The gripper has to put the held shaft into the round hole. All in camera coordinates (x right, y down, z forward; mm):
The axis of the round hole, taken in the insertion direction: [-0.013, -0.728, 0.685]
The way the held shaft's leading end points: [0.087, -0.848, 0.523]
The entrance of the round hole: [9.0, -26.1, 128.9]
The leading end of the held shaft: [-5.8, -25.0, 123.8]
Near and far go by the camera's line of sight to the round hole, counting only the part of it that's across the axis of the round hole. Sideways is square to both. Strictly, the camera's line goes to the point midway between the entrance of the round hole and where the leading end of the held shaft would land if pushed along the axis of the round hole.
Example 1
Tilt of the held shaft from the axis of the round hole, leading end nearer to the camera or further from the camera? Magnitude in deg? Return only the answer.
11° nearer

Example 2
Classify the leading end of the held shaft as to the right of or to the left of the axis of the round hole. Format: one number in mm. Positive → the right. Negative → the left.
-14.7

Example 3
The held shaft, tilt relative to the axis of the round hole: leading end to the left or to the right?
Right

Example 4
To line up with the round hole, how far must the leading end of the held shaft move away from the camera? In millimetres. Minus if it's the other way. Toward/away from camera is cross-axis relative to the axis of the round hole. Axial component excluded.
3.6
